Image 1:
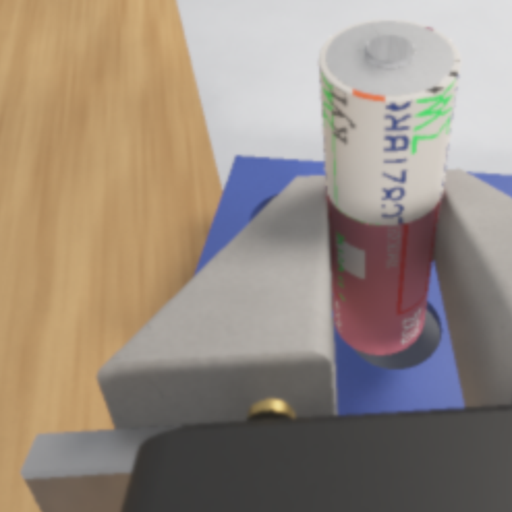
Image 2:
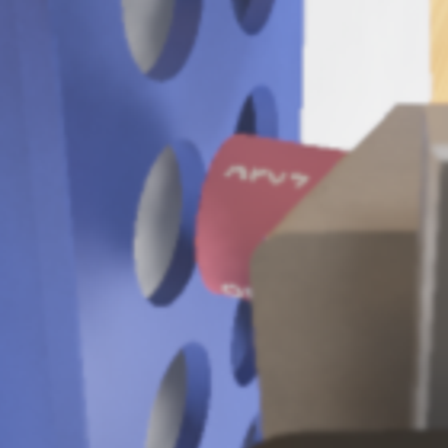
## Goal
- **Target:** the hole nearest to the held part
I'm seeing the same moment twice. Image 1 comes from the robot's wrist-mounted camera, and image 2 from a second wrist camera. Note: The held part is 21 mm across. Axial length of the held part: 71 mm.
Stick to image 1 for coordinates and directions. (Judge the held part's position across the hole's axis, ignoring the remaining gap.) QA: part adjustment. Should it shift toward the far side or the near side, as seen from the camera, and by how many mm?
Far side, 2.6 mm
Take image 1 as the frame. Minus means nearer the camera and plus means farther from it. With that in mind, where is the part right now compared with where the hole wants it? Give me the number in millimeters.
-2.6 mm
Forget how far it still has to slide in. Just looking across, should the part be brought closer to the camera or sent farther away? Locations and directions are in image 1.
farther away
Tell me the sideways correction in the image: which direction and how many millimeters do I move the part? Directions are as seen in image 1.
Right, 3.8 mm
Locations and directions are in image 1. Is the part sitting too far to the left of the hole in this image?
Yes
